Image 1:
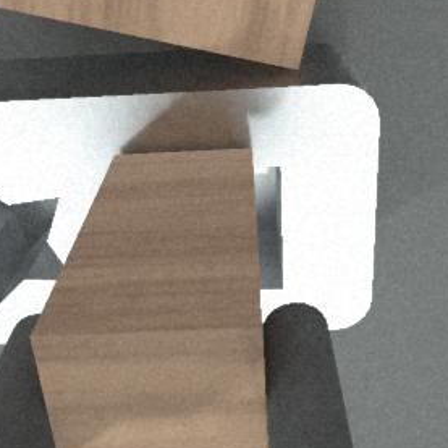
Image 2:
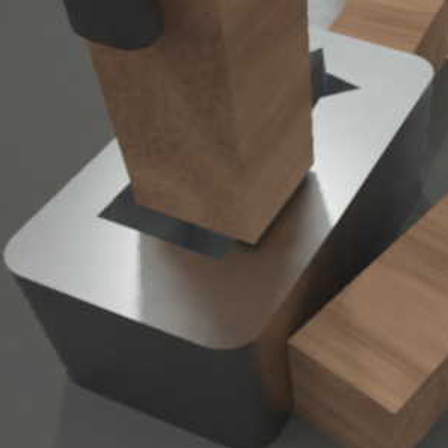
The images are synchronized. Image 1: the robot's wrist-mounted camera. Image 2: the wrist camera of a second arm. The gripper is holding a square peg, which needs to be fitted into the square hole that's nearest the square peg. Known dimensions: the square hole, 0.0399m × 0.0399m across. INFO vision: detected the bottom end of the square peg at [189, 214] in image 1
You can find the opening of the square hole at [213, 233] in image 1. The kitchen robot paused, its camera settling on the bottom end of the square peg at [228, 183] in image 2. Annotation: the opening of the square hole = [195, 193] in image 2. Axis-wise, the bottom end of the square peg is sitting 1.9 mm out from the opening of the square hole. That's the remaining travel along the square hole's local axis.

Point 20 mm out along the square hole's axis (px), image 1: [211, 268]
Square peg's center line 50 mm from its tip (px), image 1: [174, 312]
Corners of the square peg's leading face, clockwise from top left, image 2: [206, 129], [314, 163], [254, 244], [136, 203]
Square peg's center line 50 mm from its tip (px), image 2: [200, 17]
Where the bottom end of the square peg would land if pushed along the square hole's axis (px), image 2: [229, 188]
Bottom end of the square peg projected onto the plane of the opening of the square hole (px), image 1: [189, 211]
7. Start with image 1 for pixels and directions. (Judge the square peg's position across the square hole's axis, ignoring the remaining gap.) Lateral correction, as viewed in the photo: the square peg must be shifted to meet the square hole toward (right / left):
Right
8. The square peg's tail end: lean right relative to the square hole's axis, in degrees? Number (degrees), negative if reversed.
0
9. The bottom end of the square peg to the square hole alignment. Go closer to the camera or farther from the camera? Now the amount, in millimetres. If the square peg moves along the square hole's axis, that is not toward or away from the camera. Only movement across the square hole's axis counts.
Farther, 6.4 mm
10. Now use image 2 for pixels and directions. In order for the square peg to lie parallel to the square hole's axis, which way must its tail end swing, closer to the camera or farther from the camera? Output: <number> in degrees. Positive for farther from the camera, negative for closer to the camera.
0
